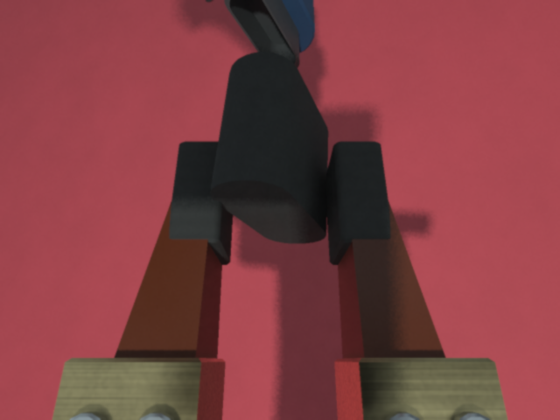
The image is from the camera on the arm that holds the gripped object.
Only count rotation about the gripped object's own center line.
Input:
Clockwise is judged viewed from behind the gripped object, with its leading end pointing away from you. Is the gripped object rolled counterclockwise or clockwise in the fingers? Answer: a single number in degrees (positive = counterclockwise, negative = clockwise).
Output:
24
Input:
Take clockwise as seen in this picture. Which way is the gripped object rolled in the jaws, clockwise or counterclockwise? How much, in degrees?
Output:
24° counterclockwise
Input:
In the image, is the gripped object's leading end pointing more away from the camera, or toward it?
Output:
away
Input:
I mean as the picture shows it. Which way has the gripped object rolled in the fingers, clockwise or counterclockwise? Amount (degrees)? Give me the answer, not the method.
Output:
24° counterclockwise
